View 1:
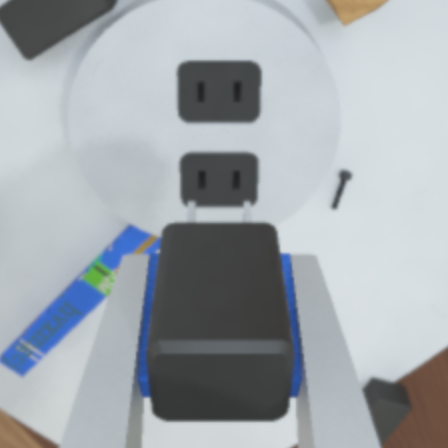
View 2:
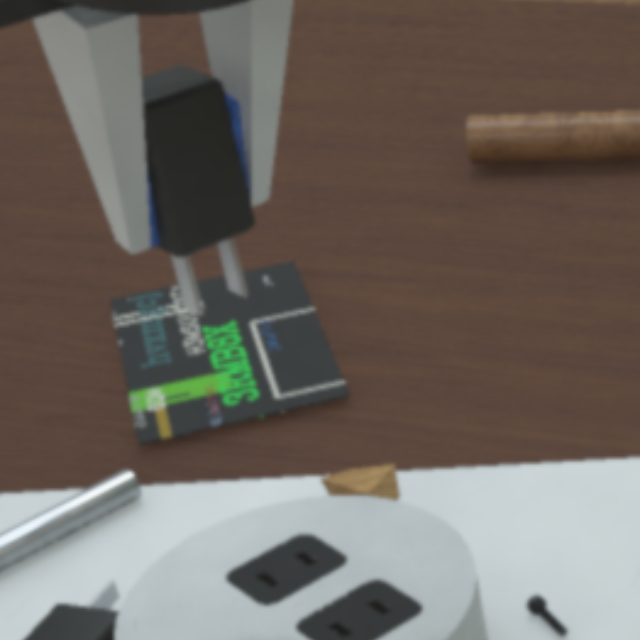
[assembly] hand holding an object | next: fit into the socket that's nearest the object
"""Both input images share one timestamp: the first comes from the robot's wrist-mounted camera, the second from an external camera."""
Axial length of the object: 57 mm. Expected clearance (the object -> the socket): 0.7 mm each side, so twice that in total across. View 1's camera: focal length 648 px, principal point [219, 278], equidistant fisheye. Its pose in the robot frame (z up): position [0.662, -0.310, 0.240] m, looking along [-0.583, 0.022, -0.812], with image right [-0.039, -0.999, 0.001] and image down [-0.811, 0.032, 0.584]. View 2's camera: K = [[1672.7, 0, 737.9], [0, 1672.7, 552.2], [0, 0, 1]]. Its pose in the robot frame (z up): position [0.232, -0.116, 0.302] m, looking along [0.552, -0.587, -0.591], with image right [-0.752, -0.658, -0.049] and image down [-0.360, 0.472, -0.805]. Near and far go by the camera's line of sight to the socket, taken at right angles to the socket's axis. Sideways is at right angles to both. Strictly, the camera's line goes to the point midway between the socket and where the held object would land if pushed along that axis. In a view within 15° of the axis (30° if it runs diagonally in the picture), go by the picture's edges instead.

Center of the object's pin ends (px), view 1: [219, 212]
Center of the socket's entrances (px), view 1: [219, 92]
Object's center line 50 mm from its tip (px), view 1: [220, 361]
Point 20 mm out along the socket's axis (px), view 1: [219, 113]
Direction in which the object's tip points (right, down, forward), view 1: [0.00, -0.58, 0.81]
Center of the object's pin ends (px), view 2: [217, 302]
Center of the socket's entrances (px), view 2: [286, 568]
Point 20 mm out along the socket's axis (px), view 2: [271, 510]
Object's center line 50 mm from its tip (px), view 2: [167, 111]
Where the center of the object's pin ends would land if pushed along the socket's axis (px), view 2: [286, 567]
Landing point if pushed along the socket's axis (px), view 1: [219, 92]

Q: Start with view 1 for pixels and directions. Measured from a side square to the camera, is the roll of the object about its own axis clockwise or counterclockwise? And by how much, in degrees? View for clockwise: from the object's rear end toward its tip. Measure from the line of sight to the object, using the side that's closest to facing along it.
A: Clockwise, 0.3°

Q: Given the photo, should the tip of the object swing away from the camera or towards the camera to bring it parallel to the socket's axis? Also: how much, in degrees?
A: Towards, 0.1°

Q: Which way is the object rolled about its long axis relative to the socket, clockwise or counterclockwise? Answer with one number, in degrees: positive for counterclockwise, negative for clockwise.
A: 0.0
